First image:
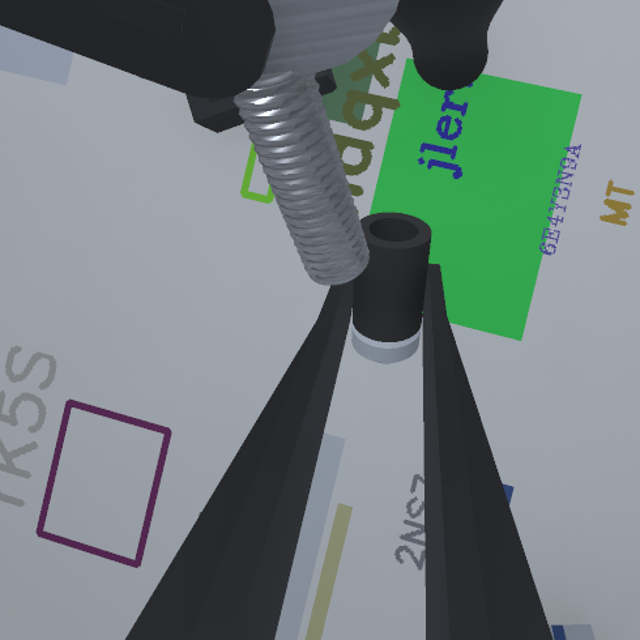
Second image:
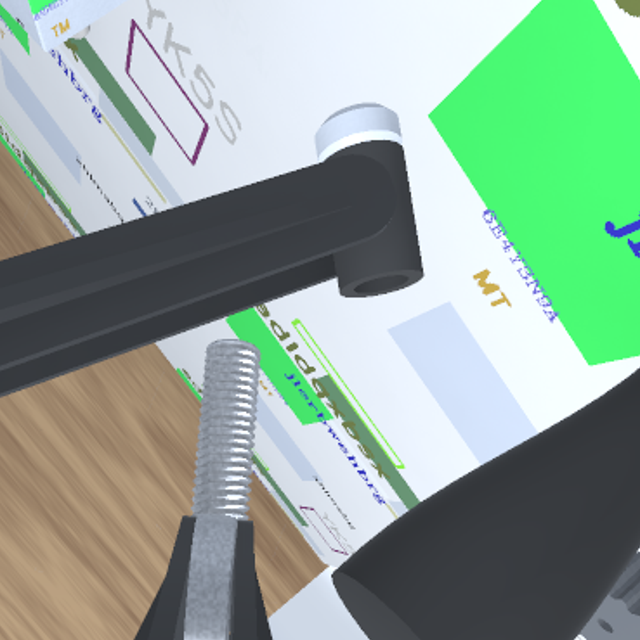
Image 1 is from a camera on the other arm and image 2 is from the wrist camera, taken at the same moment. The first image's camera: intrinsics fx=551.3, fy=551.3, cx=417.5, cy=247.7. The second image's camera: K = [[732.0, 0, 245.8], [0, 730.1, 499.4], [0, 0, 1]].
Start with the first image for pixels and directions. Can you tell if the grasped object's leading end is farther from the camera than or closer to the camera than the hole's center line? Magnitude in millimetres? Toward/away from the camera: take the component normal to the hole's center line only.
closer, 29.2 mm

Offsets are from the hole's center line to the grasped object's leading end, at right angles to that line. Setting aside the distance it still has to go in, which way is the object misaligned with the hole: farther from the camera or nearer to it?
Nearer

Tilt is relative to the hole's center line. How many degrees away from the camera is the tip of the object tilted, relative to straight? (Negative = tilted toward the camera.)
13.1°

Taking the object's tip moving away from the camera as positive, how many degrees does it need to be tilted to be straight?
-13.1°

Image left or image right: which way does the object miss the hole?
Image left

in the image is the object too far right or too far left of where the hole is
too far left

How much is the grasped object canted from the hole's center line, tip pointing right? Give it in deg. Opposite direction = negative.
14.4

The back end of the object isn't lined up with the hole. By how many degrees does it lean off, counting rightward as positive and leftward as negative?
-14.4°
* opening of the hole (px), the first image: (393,229)
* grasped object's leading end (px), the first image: (338,263)
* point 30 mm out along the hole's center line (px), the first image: (404,82)
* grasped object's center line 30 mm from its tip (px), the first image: (272,79)
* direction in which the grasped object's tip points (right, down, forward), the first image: [0.15, 0.71, 0.68]
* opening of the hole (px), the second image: (381,284)
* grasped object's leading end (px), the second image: (233,350)
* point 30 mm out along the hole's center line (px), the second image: (406,442)
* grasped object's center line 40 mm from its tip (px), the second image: (214,575)
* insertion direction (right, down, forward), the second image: [-0.16, -0.99, 0.00]
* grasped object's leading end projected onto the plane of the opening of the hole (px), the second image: (225,297)
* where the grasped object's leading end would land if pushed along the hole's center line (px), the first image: (337,313)
